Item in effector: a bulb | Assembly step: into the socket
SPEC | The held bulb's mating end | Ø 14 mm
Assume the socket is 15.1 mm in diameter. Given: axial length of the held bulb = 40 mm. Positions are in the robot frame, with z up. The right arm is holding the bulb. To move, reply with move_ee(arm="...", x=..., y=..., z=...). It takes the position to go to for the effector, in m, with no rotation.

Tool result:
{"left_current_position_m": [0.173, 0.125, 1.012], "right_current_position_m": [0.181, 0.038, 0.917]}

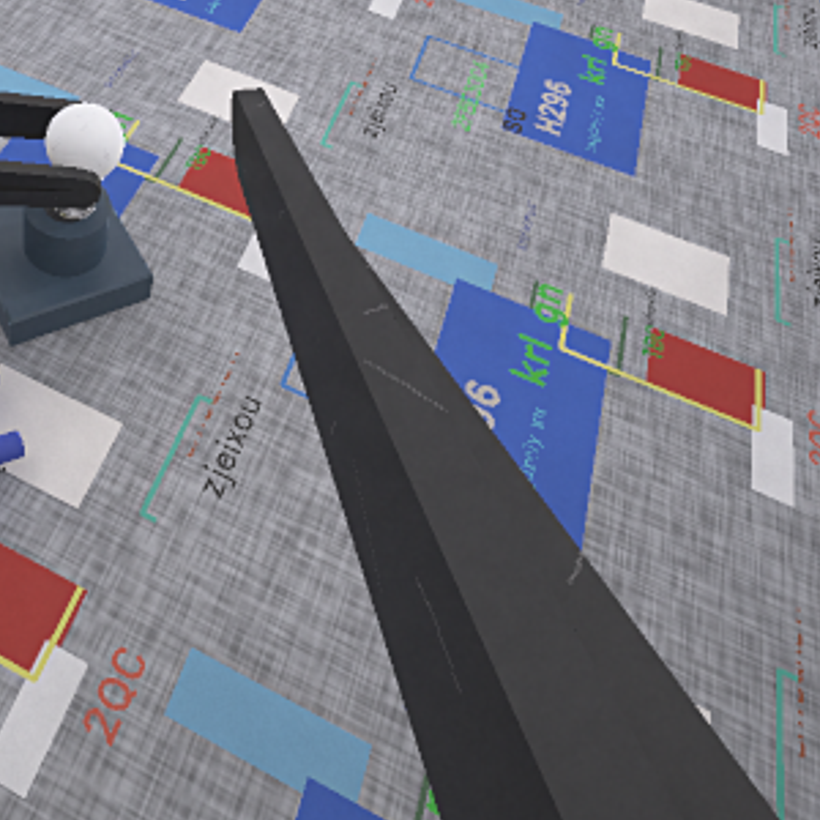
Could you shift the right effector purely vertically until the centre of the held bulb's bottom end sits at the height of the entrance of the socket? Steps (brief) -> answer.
Now at [0.181, 0.038, 0.917]
Move by [0.000, 0.000, -0.001]
x: 0.181 + 0.000 = 0.181
y: 0.038 + 0.000 = 0.038
z: 0.917 - 0.001 = 0.916
=> move_ee(arm="right", x=0.181, y=0.038, z=0.916)

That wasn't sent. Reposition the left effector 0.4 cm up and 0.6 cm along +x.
move_ee(arm="left", x=0.179, y=0.125, z=1.016)
